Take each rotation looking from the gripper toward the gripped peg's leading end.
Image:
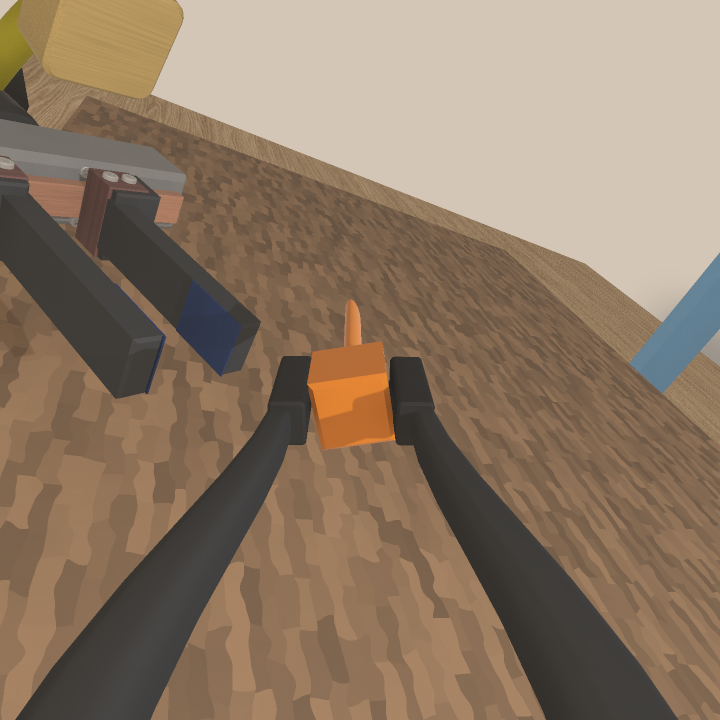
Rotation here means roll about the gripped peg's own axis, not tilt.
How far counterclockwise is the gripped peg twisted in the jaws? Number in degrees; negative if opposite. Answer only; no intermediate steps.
10
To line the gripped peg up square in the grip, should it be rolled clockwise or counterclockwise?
clockwise
